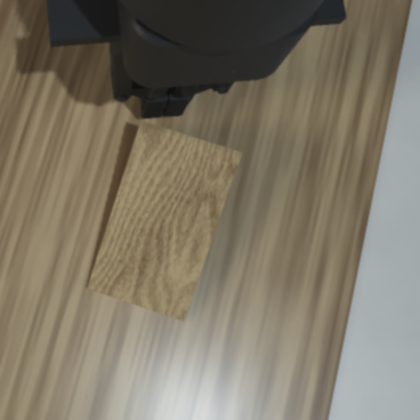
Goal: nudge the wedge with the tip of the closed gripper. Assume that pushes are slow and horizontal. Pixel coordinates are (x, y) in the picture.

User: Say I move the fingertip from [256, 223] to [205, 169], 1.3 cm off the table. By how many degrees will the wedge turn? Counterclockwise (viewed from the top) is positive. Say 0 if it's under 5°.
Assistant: 28
